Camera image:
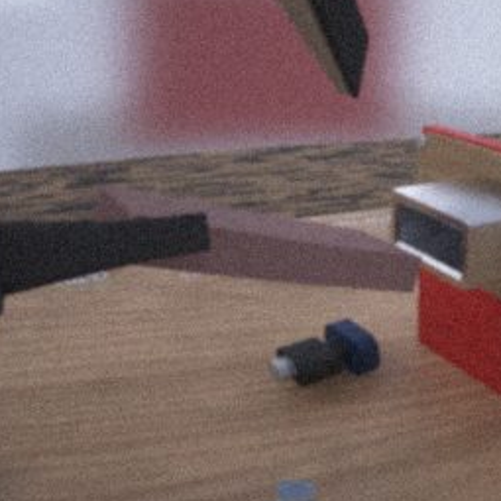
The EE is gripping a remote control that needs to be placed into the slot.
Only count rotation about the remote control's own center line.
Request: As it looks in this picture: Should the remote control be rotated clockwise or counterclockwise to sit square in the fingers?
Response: counterclockwise
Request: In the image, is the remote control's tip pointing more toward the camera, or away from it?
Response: away
